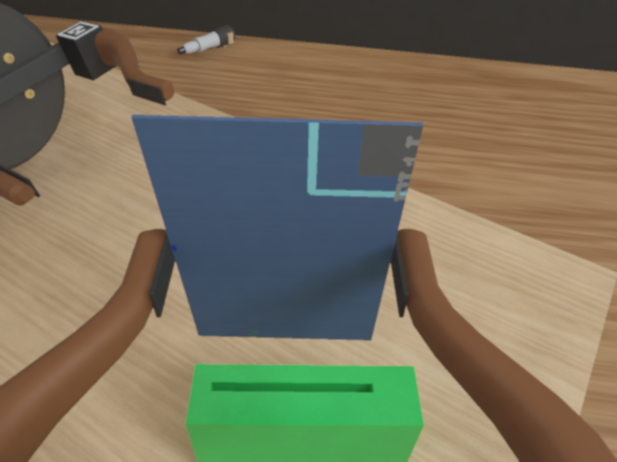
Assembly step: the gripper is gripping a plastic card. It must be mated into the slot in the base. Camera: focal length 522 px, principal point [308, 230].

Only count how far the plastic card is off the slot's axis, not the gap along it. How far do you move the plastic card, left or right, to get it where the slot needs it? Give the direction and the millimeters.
2.5 mm right

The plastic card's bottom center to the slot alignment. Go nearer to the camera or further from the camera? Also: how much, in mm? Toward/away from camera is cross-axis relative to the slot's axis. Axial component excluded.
nearer, 2.1 mm

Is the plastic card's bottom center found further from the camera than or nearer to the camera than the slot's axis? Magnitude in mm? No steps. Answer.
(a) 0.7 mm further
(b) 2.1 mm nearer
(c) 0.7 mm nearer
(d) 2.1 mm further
d

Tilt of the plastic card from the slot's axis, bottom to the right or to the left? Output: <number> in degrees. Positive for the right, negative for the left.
1

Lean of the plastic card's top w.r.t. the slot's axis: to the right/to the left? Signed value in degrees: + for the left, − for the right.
1

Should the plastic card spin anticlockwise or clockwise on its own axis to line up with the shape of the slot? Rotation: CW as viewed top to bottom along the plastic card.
anticlockwise

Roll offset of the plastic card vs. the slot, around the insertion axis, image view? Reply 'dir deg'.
cw 2

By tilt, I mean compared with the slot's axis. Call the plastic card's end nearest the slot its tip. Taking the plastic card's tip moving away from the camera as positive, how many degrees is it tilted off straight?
5°

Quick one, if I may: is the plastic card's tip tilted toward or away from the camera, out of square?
Away

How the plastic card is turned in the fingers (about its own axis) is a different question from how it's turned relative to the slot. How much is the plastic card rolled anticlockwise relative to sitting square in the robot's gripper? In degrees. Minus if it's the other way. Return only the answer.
-1

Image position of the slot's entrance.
[292, 386]

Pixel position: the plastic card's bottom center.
[285, 337]

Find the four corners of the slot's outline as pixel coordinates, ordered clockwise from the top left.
[211, 381], [372, 382], [372, 391], [210, 390]

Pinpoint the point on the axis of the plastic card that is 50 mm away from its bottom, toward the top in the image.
[281, 239]

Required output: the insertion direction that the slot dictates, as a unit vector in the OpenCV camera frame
[-0.03, 0.70, 0.72]

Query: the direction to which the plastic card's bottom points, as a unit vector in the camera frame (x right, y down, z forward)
[-0.02, 0.63, 0.78]

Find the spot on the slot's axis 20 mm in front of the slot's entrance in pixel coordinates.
[292, 356]

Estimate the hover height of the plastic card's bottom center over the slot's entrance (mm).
27.9 mm

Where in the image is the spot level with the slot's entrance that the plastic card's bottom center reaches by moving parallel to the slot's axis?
[284, 381]

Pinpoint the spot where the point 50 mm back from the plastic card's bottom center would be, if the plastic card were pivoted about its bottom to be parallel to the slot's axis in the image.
[285, 224]
